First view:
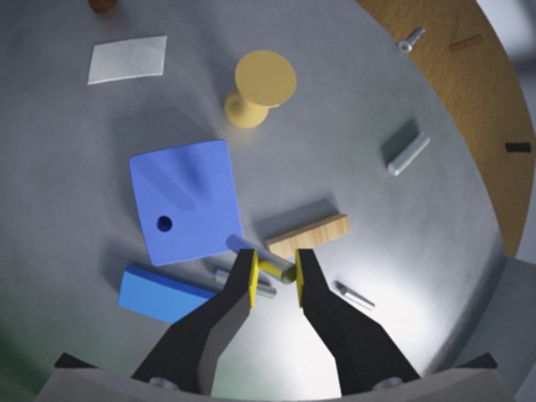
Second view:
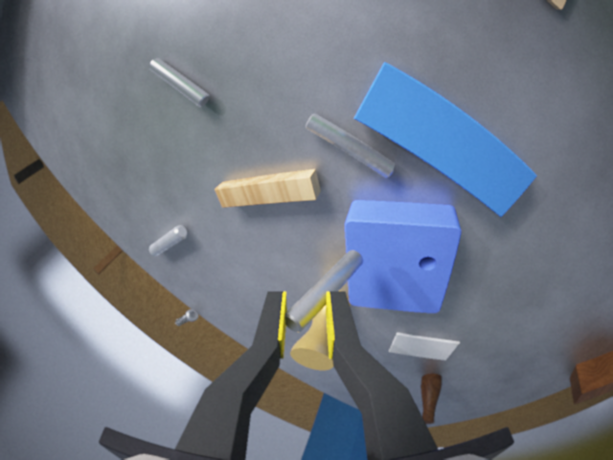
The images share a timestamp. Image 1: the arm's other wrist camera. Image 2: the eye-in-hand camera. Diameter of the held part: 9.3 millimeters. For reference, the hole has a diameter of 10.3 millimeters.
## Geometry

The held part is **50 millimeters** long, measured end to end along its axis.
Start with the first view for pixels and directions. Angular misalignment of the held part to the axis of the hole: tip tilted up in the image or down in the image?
Up
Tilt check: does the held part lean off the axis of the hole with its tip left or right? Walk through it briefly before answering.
Tip at (232, 241)
50 mm back along its center line: (291, 275)
If it were straight, that would be at (251, 278)
The difference has a component of 42.8 px right
At about 2.57 px/mm, that's 42.8 / 2.57 = 16.7 mm
Its tail end leans asin(16.7 / 50) = 20° that way, so its tip points left
So: Left
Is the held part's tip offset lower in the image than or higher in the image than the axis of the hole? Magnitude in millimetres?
8.4 mm lower
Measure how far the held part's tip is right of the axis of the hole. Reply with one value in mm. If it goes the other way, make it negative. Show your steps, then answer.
Tip at (232, 241), hole at (164, 224)
Gap along the axis ≈ 16.3 mm
Pushed straight in, it lands at (229, 234)
Its miss has a component of 64.7 px right
Scale that way ≈ 1.61 px/mm
Offset = 64.7 / 1.61 = 40.2 mm
So: 40.2
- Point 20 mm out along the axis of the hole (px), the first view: (158, 231)
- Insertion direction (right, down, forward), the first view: [-0.27, -0.11, 0.96]
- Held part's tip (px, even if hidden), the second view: (355, 257)
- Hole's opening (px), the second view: (427, 263)
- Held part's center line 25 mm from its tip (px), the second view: (327, 287)
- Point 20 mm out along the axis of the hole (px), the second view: (428, 290)
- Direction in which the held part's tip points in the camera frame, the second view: [0.60, -0.45, 0.66]
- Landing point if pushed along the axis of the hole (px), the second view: (360, 237)
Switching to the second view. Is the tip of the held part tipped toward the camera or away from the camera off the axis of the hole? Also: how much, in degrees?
5 degrees away
